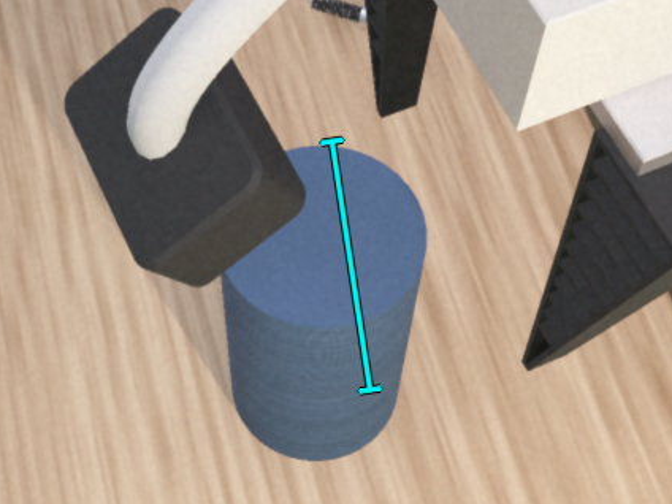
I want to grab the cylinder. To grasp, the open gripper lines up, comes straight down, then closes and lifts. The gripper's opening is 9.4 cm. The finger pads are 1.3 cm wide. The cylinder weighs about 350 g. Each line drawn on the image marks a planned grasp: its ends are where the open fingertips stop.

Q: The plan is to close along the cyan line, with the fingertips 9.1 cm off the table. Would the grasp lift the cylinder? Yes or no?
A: Yes
